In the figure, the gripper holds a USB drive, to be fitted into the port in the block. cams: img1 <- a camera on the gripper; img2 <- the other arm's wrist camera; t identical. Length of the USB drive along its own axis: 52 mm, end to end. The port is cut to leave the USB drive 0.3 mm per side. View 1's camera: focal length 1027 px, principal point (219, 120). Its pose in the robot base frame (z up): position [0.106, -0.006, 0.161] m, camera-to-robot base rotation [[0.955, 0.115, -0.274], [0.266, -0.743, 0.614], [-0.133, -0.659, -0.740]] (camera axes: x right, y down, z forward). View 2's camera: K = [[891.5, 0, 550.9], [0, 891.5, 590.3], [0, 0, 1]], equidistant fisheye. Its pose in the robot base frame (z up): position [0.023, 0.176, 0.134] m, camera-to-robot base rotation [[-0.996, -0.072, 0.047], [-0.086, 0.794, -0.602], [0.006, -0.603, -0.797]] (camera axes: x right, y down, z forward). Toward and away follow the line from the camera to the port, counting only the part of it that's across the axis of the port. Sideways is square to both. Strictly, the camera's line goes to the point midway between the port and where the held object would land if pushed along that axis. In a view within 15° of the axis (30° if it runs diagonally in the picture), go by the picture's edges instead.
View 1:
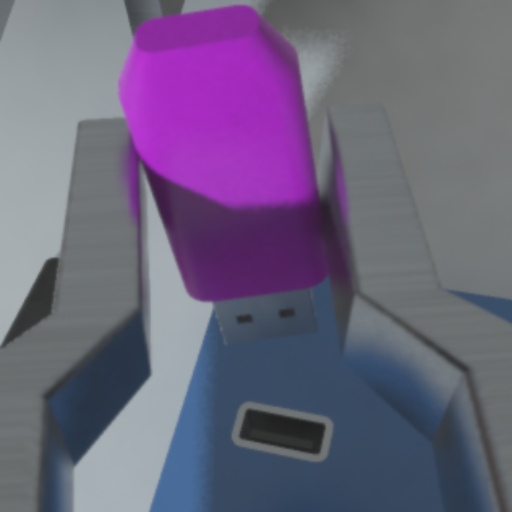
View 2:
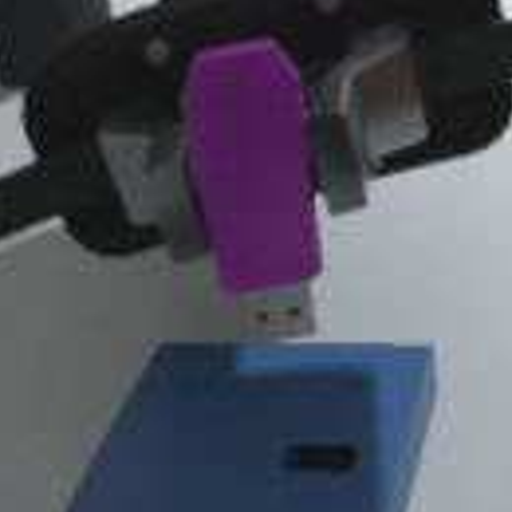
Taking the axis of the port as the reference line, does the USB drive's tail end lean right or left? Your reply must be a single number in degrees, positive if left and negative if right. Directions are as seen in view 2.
-2
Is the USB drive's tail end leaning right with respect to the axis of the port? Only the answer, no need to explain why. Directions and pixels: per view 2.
Yes
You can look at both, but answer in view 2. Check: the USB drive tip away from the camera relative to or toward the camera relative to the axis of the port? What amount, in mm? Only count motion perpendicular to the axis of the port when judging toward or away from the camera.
Toward, 0.1 mm
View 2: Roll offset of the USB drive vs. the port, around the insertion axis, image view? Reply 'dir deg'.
ccw 19
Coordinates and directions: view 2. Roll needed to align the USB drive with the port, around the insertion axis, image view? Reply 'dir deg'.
cw 19
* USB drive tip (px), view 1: (270, 324)
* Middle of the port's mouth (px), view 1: (282, 431)
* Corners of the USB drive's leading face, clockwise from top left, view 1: (223, 315), (314, 302), (318, 333), (225, 345)
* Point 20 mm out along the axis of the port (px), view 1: (269, 367)
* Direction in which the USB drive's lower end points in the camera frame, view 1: [0.17, 0.66, 0.73]
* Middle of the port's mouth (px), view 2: (320, 457)
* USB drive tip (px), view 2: (283, 334)
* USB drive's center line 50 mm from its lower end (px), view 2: (236, 63)
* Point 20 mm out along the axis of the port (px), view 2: (301, 379)
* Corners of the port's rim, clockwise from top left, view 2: (294, 448), (353, 450), (347, 468), (287, 465)
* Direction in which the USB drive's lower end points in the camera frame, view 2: [-0.04, 0.60, 0.80]
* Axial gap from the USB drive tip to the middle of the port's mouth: 31.0 mm
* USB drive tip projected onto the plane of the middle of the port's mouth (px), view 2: (314, 459)
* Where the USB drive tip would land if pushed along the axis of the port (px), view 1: (289, 429)
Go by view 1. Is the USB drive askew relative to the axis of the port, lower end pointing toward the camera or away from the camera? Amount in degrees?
Toward, 1°
